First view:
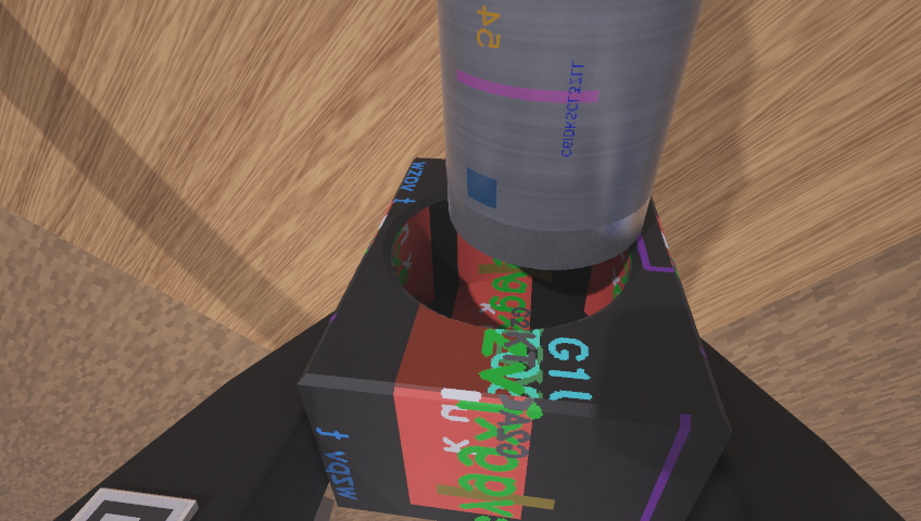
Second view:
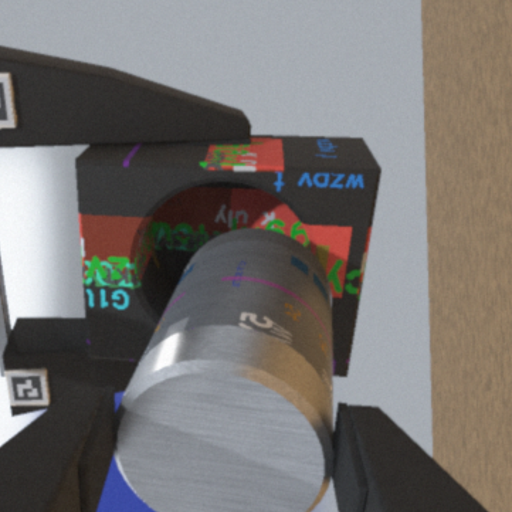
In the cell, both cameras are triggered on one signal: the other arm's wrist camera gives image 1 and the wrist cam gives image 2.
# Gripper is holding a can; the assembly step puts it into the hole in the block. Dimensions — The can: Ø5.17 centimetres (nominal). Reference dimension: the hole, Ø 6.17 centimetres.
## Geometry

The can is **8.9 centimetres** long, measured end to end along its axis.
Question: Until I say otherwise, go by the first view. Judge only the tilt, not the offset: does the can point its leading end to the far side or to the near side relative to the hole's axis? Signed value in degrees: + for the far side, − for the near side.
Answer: 5

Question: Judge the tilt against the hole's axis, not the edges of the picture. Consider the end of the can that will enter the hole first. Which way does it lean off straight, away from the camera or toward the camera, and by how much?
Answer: Away from the camera, 5°

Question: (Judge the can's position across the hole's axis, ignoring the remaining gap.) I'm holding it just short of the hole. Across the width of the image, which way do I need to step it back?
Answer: To the left.

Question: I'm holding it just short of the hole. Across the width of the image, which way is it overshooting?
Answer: To the right.

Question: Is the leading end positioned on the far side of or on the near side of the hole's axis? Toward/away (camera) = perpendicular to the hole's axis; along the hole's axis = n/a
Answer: Far side
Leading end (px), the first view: (543, 211)
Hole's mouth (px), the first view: (509, 239)
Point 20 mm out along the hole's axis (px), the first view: (513, 169)
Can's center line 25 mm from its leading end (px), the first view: (551, 126)
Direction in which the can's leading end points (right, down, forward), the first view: [0.03, 0.75, 0.66]
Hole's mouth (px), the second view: (222, 270)
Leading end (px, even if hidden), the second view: (254, 296)
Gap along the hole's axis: 2.1 mm
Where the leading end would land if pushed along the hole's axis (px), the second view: (254, 294)
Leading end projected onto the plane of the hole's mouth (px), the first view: (542, 218)
